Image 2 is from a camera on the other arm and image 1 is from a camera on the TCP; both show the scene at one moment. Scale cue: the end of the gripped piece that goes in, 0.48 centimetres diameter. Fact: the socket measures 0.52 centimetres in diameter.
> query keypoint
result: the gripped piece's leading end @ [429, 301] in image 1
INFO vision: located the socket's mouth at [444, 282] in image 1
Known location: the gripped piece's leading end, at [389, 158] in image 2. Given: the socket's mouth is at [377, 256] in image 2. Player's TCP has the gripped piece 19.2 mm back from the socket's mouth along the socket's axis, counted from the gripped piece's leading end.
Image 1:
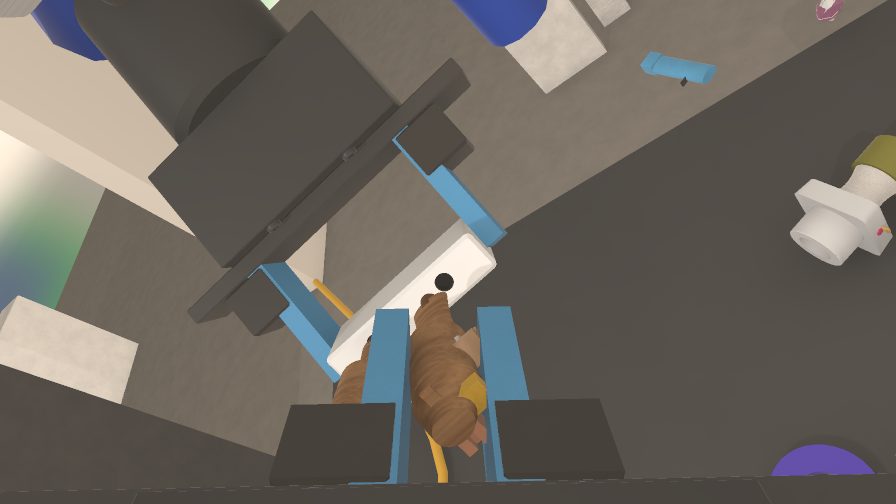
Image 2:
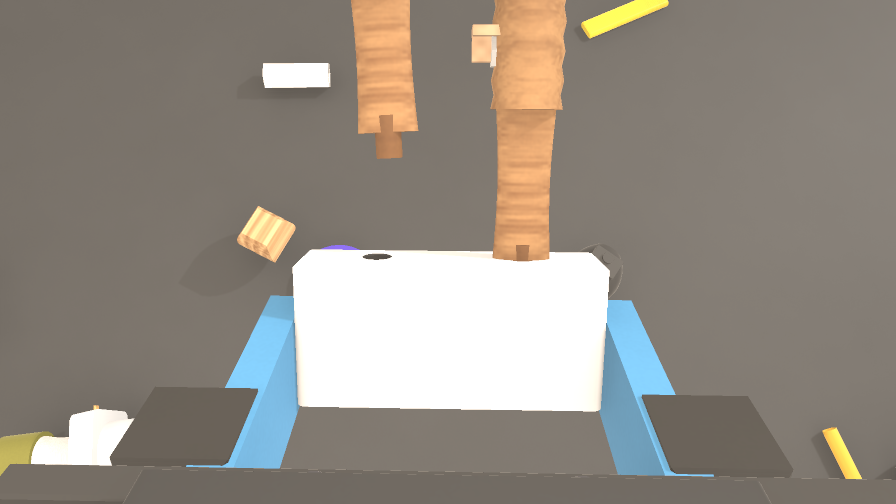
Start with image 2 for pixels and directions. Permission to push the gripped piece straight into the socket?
Not yet. Swing the gripped piece's rear end 3° right and 3° toward the camera, pivoting on its leading end. Shift the gripped piece 2.5 mm left and 3.2 mm away from the camera. Then guide it straight in.
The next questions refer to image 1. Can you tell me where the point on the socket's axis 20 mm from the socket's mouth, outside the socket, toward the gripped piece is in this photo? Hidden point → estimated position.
[444, 303]
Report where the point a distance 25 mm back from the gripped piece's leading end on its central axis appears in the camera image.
[436, 335]
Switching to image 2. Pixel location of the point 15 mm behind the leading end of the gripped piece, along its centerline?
[384, 74]
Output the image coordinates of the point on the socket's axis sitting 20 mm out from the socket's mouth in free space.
[375, 152]
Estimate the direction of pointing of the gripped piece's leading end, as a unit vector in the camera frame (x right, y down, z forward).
[0.05, 0.99, 0.15]
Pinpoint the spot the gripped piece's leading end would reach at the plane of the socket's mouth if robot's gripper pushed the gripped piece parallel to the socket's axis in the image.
[390, 260]
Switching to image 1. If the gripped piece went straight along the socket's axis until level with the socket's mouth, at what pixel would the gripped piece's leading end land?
[430, 281]
